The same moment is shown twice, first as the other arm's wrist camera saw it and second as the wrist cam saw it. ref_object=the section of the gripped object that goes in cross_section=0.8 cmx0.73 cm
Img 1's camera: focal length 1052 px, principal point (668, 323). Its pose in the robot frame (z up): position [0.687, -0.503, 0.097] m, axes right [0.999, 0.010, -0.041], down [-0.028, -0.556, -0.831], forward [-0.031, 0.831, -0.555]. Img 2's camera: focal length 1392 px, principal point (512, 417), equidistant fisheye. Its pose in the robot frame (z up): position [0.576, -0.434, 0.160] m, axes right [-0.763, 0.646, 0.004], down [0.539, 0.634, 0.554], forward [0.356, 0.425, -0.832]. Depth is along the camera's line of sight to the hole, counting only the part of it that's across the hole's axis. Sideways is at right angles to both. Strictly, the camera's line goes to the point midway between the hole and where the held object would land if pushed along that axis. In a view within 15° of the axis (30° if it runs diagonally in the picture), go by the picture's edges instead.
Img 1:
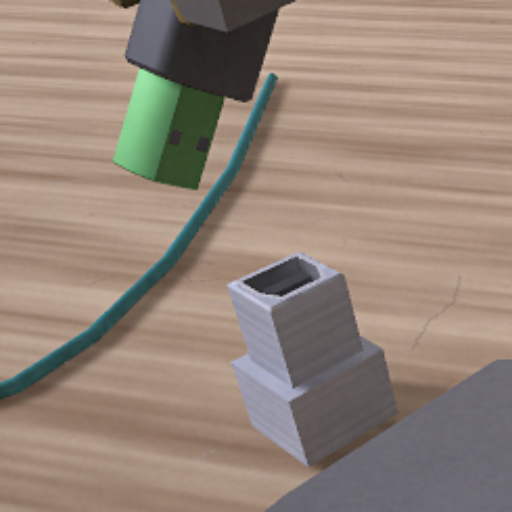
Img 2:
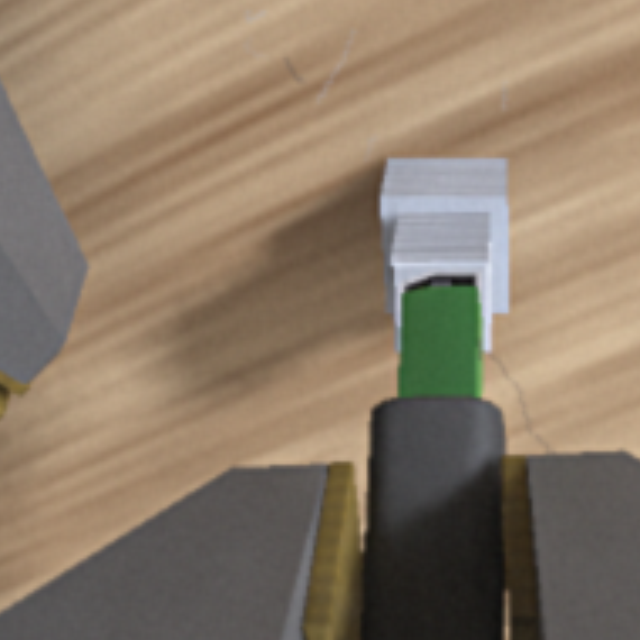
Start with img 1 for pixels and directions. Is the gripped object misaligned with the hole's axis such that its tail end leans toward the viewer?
No

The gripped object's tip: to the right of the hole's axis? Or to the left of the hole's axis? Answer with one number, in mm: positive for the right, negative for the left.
-10.8

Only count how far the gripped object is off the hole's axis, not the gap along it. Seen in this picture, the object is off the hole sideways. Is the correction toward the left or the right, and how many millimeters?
Toward the right, 10.8 mm

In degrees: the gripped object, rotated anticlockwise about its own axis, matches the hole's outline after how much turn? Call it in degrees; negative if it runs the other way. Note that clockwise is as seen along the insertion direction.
-2.2

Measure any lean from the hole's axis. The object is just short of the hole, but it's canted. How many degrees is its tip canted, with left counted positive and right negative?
+31.3°

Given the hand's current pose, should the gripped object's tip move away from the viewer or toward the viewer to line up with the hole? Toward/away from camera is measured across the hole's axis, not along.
Away
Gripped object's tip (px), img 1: (159, 178)
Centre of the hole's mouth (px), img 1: (285, 278)
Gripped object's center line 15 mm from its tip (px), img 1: (195, 58)
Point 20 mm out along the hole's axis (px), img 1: (246, 142)
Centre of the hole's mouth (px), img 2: (441, 309)
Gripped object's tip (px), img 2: (442, 304)
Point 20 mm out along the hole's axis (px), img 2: (433, 408)
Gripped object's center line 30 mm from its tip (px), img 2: (434, 611)
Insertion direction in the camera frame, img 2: [0.00, -0.55, 0.83]
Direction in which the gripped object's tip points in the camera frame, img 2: [0.01, -0.92, 0.38]
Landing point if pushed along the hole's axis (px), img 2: (450, 218)
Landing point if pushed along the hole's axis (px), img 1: (204, 310)
